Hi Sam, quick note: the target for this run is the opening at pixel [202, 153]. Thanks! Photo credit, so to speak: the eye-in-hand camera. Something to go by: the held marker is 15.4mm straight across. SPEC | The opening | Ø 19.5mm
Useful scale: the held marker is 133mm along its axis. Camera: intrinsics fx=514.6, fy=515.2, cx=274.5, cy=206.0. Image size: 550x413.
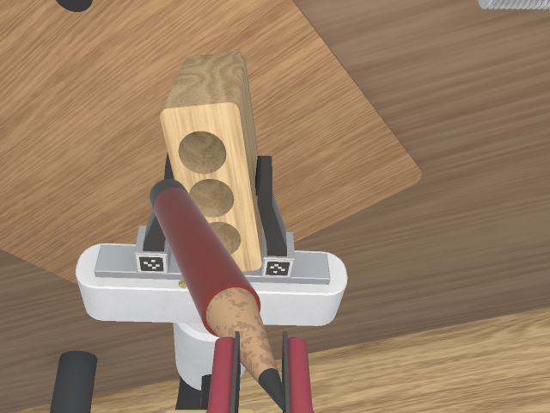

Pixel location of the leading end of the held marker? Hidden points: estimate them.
(167, 196)
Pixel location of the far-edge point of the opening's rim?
(196, 173)
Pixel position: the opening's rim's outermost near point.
(208, 132)
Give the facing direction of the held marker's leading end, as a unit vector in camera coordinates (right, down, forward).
[-0.35, -0.32, 0.88]
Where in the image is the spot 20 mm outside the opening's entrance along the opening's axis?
(196, 177)
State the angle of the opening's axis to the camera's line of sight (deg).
27
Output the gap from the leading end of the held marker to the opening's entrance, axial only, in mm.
5.6
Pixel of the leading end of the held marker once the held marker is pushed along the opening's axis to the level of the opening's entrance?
(170, 189)
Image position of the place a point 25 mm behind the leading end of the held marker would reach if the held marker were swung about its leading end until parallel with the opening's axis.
(157, 230)
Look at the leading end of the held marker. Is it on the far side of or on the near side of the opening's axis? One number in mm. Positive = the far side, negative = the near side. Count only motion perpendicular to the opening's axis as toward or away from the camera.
20.9
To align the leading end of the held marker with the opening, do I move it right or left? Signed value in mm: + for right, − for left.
8.8
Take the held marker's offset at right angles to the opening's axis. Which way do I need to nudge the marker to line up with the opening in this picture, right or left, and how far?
Right, 8.8 mm
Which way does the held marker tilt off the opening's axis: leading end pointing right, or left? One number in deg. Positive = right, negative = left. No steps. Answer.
-15
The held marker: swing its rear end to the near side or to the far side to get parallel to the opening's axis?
far side
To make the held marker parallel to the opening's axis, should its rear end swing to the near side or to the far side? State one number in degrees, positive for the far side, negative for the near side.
18
